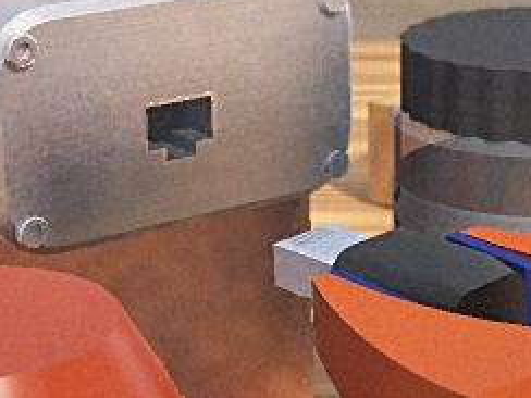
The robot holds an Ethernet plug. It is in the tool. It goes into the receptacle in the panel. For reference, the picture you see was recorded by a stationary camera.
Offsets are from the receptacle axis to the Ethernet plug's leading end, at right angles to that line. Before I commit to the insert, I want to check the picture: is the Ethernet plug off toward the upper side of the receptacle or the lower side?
It's off toward the lower side in the picture.
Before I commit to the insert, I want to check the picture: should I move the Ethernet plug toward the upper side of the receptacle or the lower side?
Move it toward the upper side in the picture.
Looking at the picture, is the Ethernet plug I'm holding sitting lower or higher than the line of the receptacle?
lower
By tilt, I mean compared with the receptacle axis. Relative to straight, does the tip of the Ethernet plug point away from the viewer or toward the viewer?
toward
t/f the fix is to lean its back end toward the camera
true
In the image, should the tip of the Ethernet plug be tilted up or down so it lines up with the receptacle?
up
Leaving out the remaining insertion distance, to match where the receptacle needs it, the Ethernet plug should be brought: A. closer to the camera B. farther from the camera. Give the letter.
A
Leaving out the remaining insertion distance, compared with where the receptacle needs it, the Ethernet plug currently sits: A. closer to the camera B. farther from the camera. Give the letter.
B
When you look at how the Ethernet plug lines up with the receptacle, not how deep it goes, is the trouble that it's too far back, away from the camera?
Yes
